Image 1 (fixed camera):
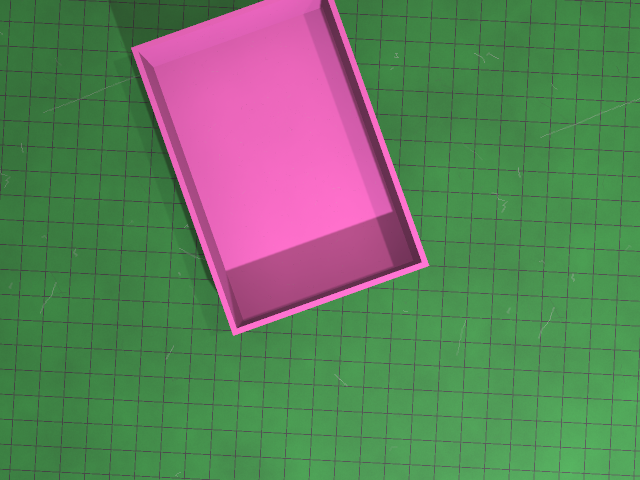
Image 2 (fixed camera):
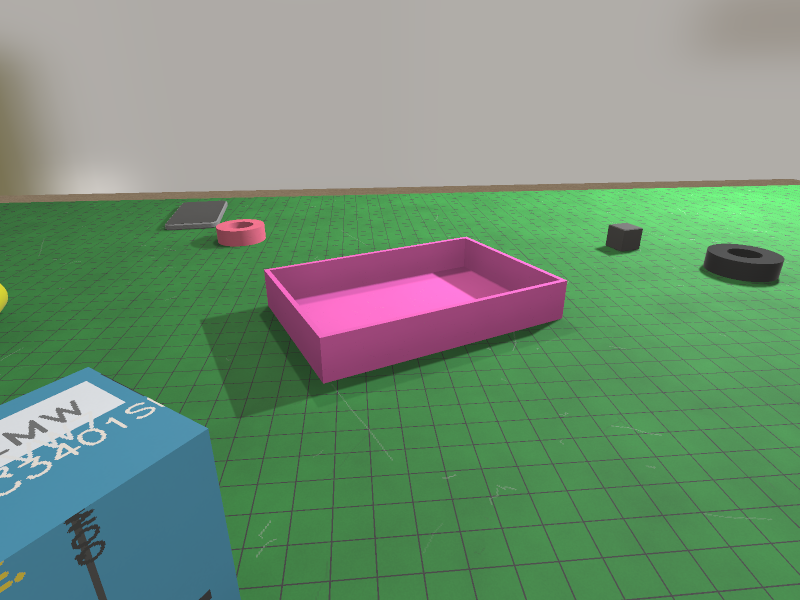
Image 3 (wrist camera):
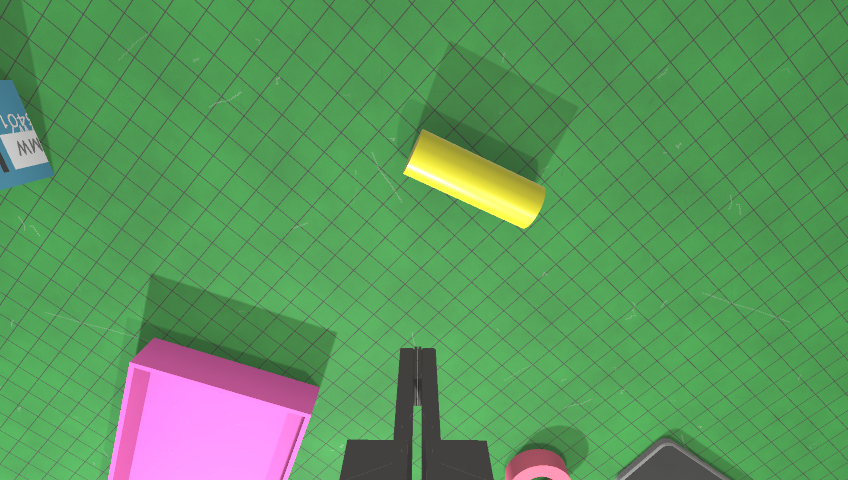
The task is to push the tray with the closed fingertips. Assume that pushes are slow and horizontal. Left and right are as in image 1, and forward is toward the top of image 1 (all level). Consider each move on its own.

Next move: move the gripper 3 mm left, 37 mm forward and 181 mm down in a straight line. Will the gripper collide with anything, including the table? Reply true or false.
true

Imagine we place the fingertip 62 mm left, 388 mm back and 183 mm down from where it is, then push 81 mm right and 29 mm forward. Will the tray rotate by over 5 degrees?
Yes

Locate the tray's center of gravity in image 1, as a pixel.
(282, 162)

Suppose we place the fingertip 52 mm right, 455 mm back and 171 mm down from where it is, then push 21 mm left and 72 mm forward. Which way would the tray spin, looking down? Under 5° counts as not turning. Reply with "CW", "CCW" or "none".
none

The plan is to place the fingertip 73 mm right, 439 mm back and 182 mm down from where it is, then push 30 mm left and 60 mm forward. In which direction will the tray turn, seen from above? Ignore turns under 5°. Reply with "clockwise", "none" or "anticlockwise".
none

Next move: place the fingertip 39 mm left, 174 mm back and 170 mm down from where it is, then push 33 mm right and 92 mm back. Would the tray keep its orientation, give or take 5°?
Yes
